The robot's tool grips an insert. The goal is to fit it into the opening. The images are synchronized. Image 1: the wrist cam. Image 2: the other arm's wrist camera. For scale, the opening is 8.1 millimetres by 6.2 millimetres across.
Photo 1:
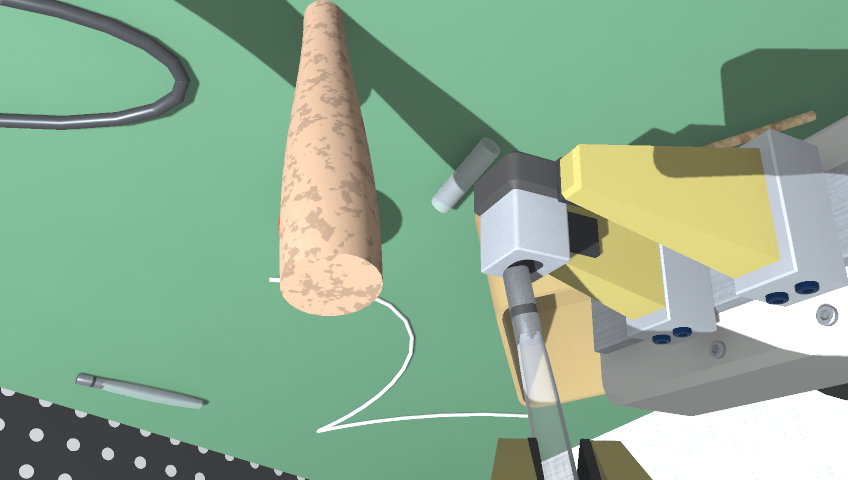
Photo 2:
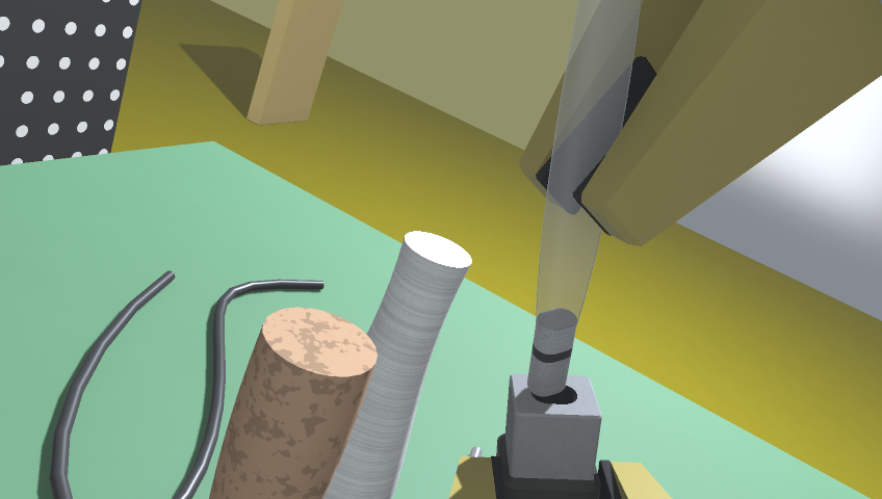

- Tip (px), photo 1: (515, 271)
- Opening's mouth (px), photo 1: (524, 267)
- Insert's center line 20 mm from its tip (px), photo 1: (533, 359)
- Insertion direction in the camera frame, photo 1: [0.03, -0.91, 0.41]
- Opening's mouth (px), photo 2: (554, 393)
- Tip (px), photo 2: (546, 385)
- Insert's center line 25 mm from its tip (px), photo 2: (563, 279)
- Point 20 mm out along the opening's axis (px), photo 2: (564, 299)
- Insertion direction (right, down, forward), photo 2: [-0.03, 0.93, 0.38]
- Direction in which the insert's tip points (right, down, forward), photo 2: [-0.04, 0.84, 0.54]
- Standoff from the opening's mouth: 0.7 mm
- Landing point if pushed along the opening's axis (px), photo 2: (545, 388)
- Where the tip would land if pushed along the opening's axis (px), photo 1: (514, 268)
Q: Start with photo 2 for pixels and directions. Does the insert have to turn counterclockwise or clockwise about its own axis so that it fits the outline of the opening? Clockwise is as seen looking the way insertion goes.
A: Clockwise
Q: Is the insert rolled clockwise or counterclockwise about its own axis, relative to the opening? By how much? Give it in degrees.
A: 26° counterclockwise
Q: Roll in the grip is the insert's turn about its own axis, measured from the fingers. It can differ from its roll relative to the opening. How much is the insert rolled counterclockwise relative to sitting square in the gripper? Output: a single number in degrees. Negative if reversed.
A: -1
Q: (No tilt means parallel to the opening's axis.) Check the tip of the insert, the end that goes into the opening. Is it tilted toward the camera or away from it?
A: Away from it
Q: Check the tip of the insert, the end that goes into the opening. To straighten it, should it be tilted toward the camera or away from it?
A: Toward the camera
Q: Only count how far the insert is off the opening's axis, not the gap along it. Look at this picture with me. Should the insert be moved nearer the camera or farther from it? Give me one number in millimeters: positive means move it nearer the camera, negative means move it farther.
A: +1.4 mm
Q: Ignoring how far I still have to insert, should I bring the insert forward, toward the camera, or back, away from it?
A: I should bring it forward.
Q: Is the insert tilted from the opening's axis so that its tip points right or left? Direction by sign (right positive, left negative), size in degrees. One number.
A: -3
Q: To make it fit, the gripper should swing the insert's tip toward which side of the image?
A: Right
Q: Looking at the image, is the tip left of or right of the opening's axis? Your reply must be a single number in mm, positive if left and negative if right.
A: 1.7
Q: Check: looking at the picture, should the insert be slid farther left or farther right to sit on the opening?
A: Farther right
